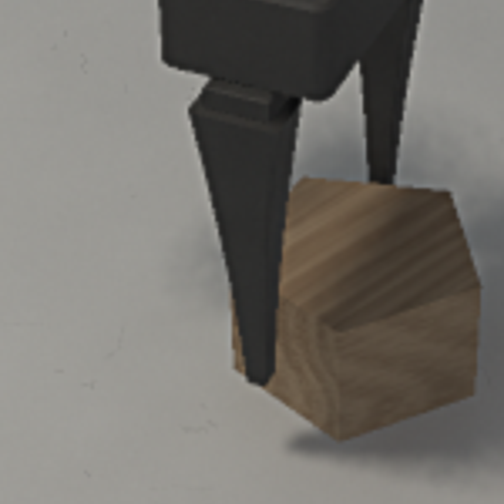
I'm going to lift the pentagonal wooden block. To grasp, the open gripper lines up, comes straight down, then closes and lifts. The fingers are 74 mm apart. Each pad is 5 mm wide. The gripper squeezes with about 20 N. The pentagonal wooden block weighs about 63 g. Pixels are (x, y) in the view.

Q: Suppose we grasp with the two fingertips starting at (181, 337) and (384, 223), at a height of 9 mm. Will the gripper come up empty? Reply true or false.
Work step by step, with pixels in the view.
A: Way in: clear.
The fingers overlap it by 28 mm from their tips.
They meet a corner or a slope.
That's too steep for friction to hold.
Answer: true
